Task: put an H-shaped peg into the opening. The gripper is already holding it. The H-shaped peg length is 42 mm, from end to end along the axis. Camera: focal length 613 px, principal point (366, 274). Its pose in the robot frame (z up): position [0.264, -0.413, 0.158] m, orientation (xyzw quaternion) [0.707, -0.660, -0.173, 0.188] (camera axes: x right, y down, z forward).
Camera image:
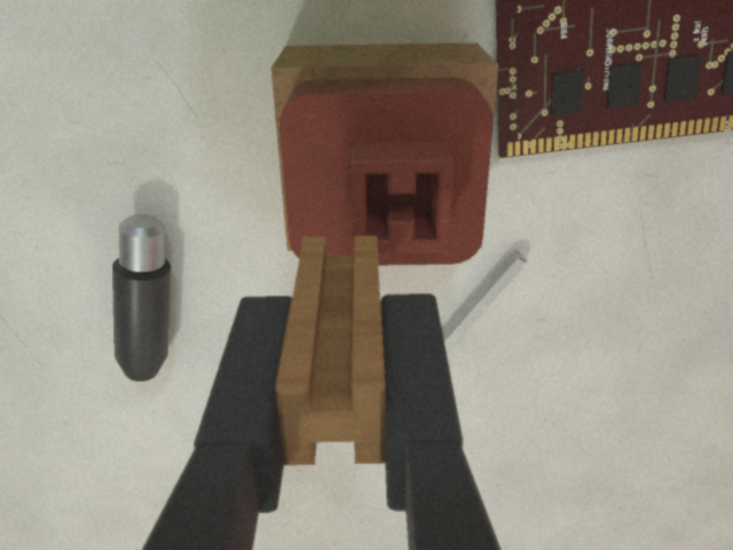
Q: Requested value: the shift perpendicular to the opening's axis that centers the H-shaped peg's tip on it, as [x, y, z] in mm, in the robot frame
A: [9.5, -10.6, 0.0]

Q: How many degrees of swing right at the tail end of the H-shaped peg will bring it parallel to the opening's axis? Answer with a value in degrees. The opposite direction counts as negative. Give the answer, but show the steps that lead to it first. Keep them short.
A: Tip at (341, 267)
30 mm back along its center line: (335, 369)
If it were straight, that would be at (334, 369)
The difference has a component of 1.1 px right
At about 7.04 px/mm, that's 1.1 / 7.04 = 0.2 mm
Its tail end leans asin(0.2 / 30) = 0° that way
Answer: 0

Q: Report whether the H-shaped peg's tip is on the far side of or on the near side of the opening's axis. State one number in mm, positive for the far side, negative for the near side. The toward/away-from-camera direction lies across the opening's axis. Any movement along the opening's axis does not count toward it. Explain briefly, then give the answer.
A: Tip at (341, 267), opening at (402, 208)
Gap along the axis ≈ 6.8 mm
Pushed straight in, it lands at (342, 250)
Its miss has a component of 40.0 px to the far side
Scale that way ≈ 4.75 px/mm
Offset = 40.0 / 4.75 = 8.4 mm
Answer: 8.4

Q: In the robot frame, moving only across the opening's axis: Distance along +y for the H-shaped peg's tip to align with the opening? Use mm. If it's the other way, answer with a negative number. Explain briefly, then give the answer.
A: Move right ≈ 11.5 mm, along [0.10, -1.00, 0.00]
Move to the far side ≈ -8.4 mm, along [-1.00, -0.10, 0.00]
y: 11.5 × -1.0 + -8.4 × -0.1 = -10.7 mm
Answer: -10.7

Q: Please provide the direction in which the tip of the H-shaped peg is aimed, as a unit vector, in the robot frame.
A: [0.00, 0.01, -1.00]

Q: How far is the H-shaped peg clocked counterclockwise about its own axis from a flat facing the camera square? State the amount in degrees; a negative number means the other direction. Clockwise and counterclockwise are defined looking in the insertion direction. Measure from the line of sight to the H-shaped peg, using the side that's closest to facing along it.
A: 5

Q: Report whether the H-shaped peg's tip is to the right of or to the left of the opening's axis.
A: Left

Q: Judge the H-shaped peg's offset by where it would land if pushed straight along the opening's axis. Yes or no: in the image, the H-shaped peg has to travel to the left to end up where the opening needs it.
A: No

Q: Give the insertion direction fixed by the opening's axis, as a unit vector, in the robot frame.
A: [0.00, 0.00, -1.00]

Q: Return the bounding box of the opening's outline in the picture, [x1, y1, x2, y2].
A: [365, 174, 439, 241]

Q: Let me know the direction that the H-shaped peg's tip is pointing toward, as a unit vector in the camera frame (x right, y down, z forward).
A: [-0.01, -0.50, 0.87]

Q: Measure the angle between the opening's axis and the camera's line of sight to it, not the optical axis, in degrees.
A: 24 degrees

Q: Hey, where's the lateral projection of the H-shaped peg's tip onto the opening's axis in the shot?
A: (404, 224)
